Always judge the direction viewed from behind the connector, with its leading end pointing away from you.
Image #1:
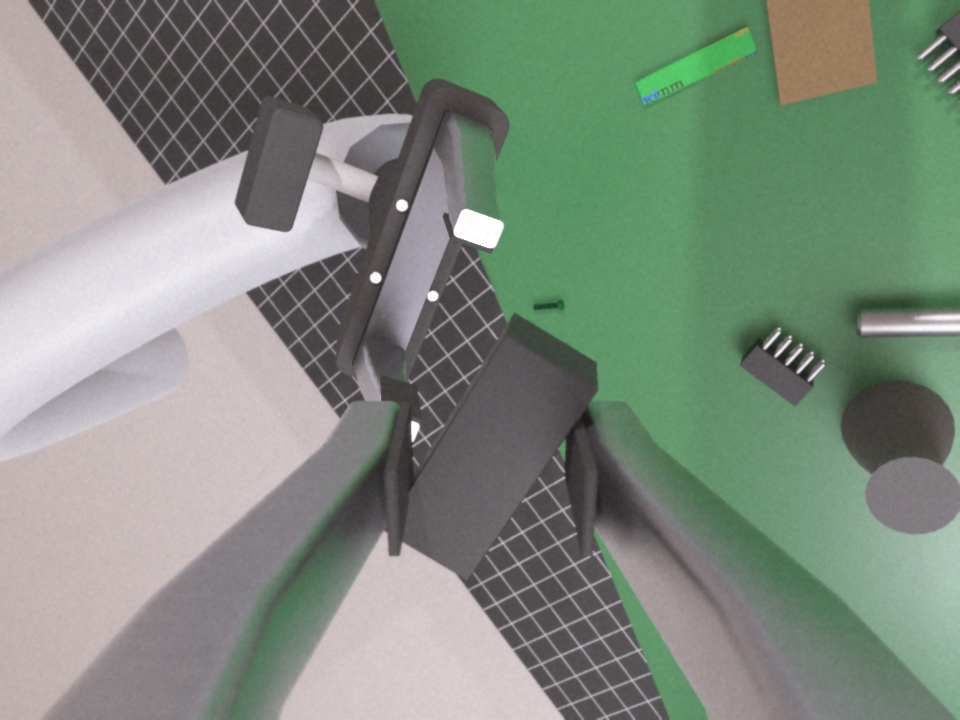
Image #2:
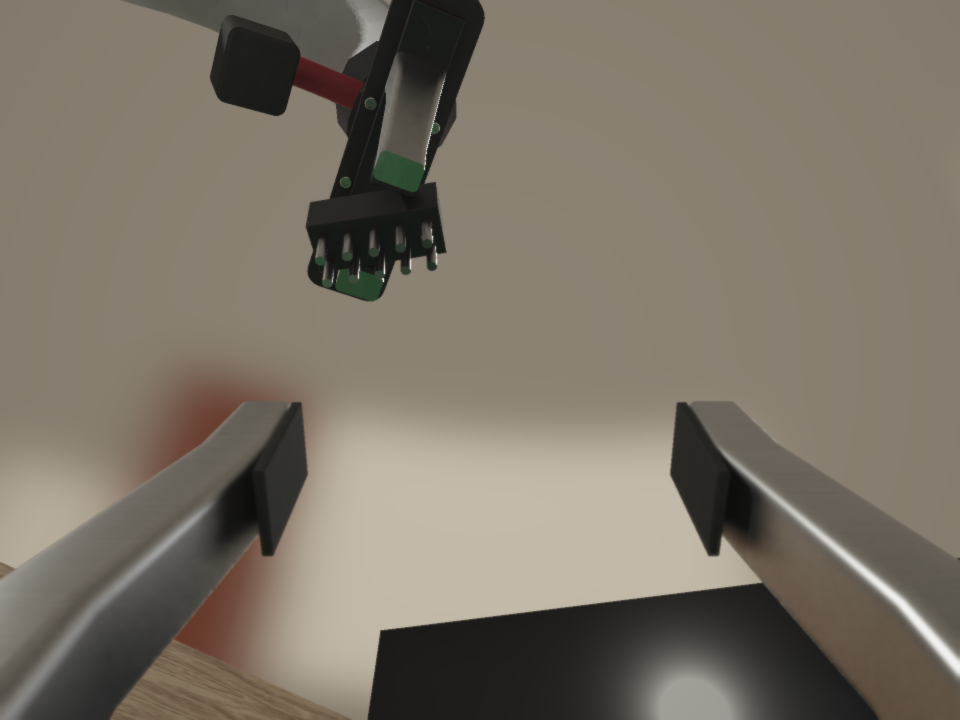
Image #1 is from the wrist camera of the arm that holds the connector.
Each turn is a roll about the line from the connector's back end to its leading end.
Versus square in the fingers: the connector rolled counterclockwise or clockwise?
Clockwise

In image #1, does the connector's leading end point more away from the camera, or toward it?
Away

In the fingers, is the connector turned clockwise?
Yes
